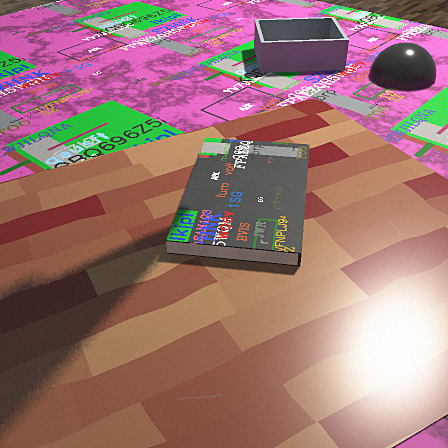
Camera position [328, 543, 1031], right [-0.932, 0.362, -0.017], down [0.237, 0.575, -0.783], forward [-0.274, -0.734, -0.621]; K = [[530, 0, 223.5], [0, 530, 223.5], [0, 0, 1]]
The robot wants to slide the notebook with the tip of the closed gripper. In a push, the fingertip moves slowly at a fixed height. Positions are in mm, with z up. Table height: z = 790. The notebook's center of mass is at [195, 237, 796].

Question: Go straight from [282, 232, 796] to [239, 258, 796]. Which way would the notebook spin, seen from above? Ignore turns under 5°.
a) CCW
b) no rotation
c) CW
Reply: a
